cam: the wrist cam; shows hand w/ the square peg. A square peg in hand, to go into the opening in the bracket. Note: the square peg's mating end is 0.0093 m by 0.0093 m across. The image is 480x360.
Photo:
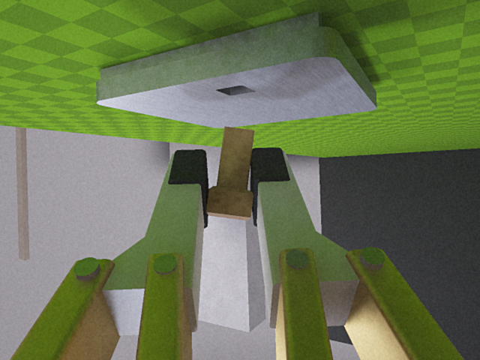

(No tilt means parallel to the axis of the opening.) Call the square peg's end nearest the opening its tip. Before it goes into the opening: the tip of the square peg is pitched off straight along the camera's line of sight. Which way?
Away from the lens
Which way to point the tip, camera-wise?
Toward the camera.
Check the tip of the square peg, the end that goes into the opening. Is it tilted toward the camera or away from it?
Away from it
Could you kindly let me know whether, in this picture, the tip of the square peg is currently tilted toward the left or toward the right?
The tip is tilted toward the right.
